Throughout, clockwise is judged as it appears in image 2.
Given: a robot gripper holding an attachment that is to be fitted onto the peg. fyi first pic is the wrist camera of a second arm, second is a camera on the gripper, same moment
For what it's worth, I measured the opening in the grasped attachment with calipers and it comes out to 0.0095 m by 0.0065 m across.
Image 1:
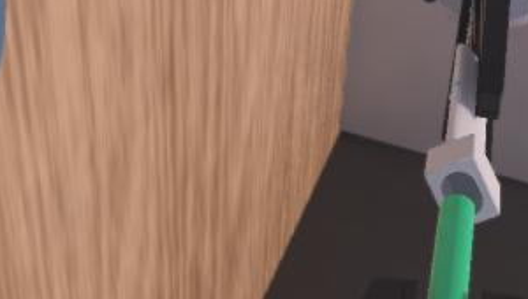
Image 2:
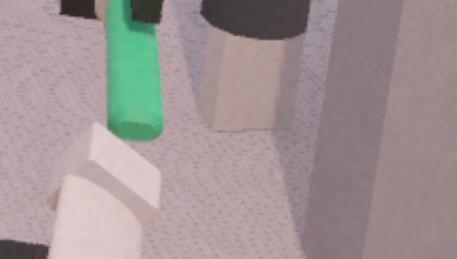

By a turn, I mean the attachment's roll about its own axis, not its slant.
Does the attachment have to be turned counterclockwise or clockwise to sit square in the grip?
Counterclockwise
